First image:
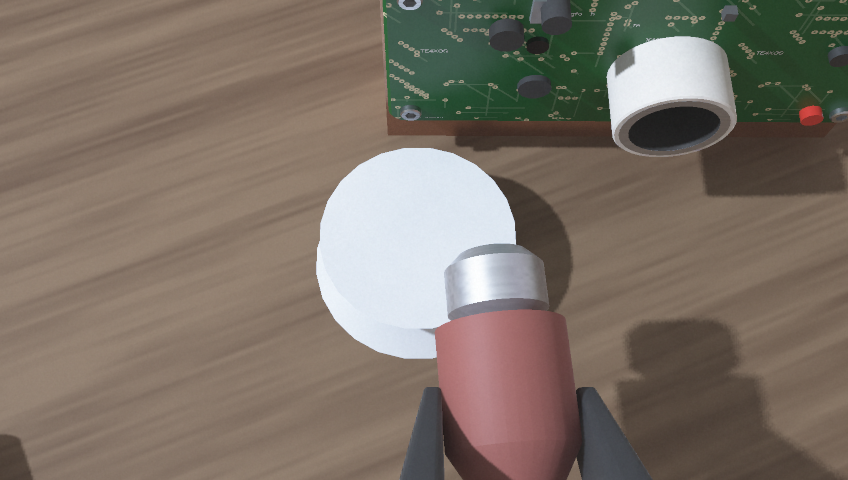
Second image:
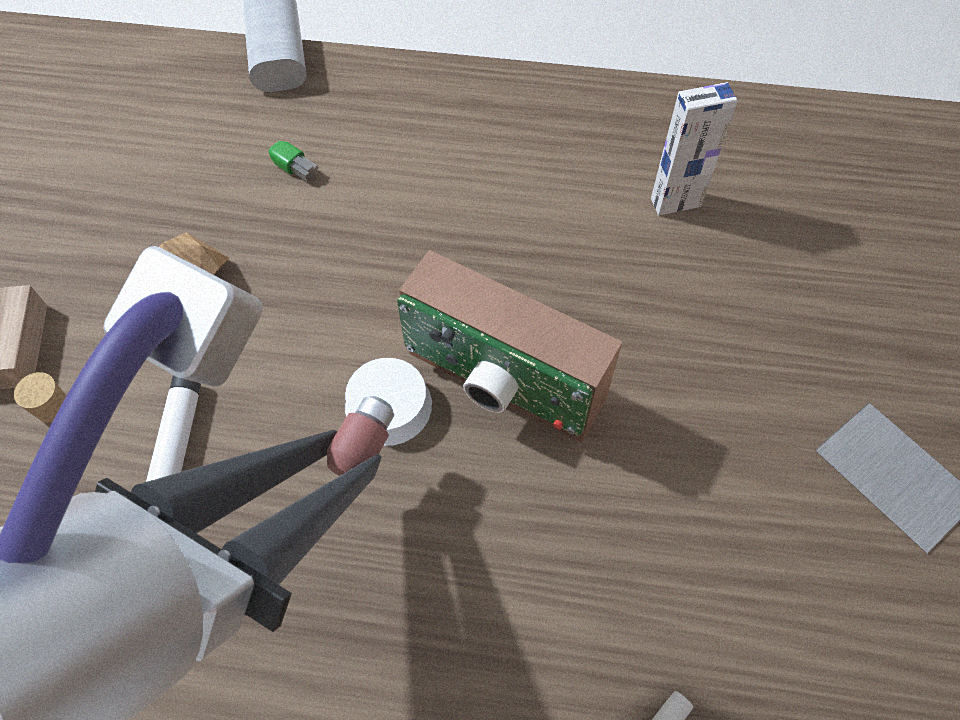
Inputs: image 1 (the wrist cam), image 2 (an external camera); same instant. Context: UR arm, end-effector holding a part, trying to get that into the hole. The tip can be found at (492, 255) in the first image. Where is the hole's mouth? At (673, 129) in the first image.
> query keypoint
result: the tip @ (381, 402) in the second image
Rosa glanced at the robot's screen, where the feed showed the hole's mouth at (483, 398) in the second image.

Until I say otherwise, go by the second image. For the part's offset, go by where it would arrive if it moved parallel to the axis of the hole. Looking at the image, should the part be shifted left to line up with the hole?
No

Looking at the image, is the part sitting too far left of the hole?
Yes

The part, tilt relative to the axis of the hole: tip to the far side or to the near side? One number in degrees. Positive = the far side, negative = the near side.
-1

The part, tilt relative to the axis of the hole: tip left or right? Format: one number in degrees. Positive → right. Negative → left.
-5

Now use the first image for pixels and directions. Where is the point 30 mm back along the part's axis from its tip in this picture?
(509, 415)

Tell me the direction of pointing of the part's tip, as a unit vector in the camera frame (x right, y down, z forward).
[-0.08, -0.94, 0.33]

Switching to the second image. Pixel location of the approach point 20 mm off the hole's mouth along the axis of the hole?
(464, 427)

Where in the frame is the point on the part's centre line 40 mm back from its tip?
(343, 468)

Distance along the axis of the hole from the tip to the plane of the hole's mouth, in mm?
34.7 mm

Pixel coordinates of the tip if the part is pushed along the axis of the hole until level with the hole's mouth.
(416, 353)

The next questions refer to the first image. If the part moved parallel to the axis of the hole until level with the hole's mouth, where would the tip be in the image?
(486, 97)

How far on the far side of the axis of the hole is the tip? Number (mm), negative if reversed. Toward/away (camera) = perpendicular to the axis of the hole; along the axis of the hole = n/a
-21.9

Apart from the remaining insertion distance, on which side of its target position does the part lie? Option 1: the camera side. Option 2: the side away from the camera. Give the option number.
1

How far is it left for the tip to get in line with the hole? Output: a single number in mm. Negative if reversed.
-38.1

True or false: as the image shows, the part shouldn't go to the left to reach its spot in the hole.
True
